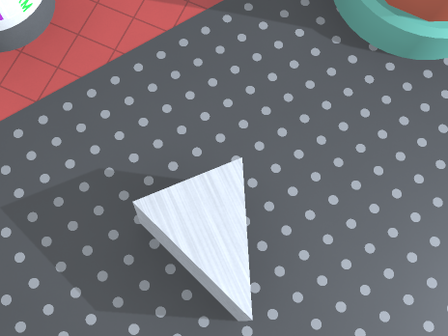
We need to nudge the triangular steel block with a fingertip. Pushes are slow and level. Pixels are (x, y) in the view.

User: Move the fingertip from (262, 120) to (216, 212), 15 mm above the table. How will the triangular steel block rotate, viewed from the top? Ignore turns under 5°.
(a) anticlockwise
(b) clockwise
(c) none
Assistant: c
